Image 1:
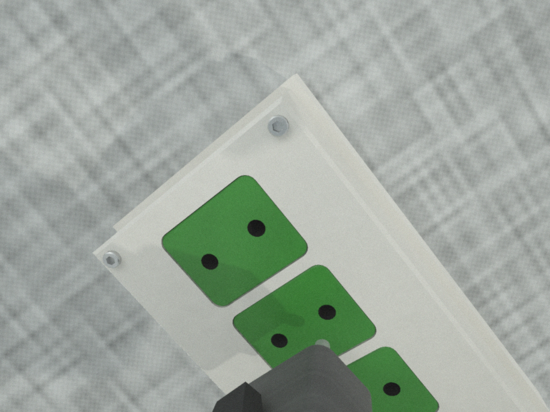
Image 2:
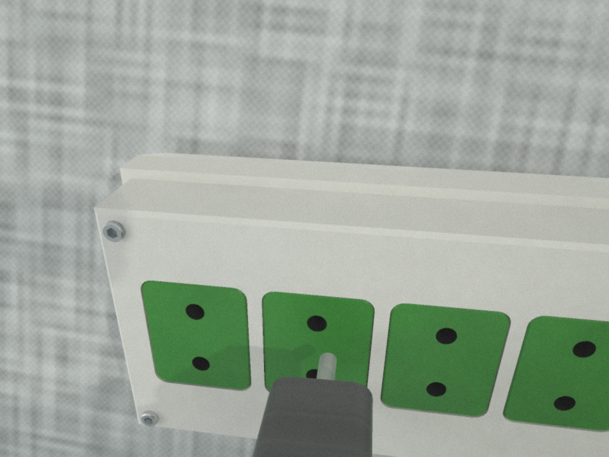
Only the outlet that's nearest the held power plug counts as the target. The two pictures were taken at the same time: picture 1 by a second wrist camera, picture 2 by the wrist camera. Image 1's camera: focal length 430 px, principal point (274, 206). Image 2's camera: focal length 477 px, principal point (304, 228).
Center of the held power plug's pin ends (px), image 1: (297, 359)
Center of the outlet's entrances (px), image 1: (302, 326)
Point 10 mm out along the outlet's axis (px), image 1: (299, 347)
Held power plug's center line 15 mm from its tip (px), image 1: (292, 396)
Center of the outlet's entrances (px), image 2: (316, 350)
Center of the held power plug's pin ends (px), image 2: (328, 385)
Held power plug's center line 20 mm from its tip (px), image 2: (320, 449)
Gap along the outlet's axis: 8.0 mm
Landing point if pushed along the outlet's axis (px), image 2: (330, 364)
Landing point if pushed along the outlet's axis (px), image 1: (300, 342)
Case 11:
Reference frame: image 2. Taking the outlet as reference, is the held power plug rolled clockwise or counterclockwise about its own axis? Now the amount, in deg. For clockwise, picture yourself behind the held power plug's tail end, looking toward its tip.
Counterclockwise, 2°
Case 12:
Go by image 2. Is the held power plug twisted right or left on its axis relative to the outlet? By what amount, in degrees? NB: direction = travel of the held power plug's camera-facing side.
Left, 2°
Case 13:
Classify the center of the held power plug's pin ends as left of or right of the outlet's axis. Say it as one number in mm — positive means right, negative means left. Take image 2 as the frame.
4.7
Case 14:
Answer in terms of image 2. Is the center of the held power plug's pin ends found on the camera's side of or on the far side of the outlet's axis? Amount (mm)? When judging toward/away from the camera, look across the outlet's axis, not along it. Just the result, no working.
Far side, 3.9 mm
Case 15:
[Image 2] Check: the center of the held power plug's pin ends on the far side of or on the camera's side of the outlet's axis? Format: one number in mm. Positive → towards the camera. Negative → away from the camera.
-3.9
